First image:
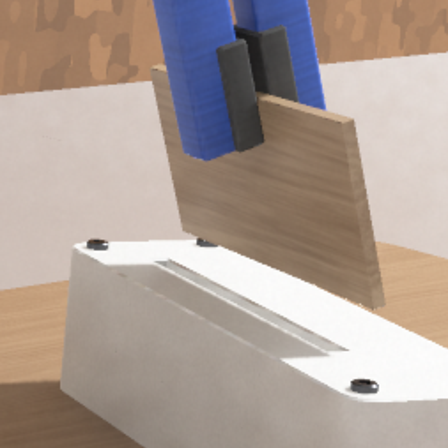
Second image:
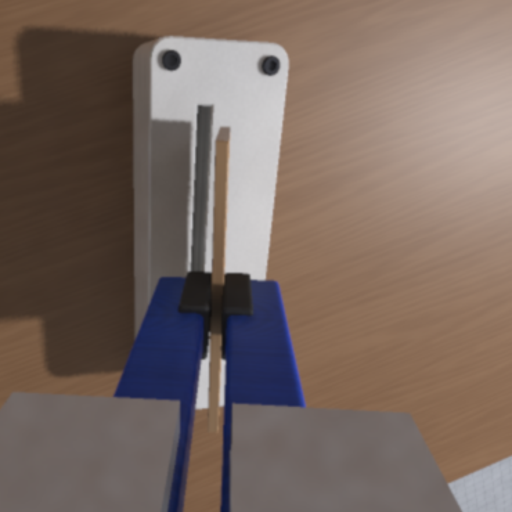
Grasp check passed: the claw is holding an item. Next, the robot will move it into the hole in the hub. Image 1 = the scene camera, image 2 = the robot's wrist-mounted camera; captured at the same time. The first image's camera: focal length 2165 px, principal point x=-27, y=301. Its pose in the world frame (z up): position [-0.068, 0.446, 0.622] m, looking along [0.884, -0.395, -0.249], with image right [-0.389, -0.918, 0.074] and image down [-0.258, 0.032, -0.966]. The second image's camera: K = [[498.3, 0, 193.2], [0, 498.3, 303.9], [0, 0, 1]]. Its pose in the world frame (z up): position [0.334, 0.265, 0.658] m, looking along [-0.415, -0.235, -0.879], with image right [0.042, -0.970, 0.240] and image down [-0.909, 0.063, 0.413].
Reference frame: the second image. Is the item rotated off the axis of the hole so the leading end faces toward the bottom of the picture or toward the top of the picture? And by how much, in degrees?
down, 1°

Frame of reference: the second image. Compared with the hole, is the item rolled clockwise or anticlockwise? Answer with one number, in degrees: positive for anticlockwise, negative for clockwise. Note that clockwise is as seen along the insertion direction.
2

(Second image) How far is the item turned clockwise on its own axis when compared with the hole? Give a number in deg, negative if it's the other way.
-2

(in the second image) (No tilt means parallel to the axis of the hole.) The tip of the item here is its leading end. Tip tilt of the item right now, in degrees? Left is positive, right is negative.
-18°

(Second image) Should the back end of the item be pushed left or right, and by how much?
Right, 18°

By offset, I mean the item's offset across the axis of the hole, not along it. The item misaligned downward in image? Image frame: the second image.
Yes

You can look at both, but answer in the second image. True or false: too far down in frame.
True

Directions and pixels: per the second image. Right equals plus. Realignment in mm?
-4.6 mm

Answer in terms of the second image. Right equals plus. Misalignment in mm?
4.6 mm
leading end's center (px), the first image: x=277, y=266
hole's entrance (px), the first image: x=242, y=301
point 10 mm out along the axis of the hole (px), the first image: x=247, y=252
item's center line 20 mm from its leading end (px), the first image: x=259, y=172
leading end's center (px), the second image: x=221, y=254
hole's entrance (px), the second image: x=198, y=233
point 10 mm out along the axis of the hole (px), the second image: x=207, y=244
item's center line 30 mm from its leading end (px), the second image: x=217, y=293
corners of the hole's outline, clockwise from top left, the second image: x=197, y=105, x=211, y=105, x=199, y=338, x=187, y=339
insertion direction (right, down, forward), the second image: [-0.24, -0.41, 0.88]
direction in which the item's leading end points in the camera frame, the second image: [0.08, -0.40, 0.91]
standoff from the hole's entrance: 8.0 mm
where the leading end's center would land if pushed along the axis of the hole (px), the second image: x=213, y=245
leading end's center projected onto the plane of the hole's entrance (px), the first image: x=272, y=305

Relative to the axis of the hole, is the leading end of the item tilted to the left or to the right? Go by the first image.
right

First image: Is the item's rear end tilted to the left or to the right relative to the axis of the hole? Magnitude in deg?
left, 16°
